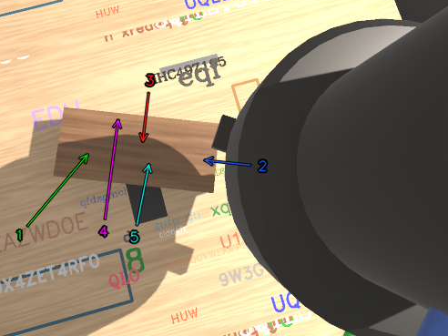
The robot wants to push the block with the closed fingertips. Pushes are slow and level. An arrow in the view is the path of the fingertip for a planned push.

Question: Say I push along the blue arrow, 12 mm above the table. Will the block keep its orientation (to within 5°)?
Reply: Yes
